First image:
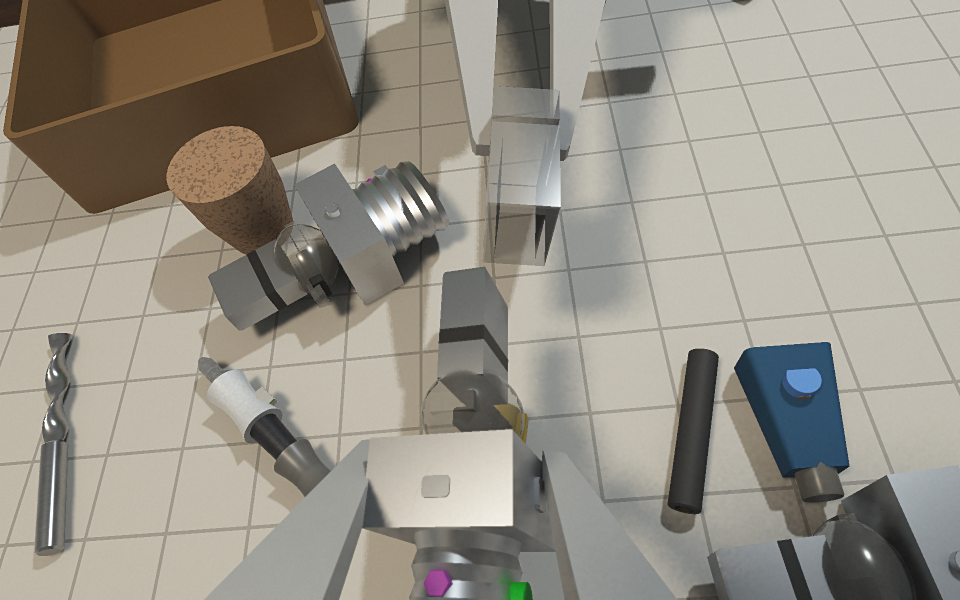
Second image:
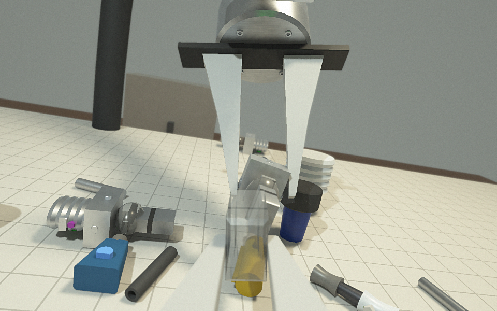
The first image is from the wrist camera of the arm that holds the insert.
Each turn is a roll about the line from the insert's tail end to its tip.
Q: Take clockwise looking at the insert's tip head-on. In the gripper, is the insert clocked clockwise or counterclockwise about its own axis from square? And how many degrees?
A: 19 degrees clockwise

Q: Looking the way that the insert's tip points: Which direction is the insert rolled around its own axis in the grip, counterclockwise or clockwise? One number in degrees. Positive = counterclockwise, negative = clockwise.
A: 19
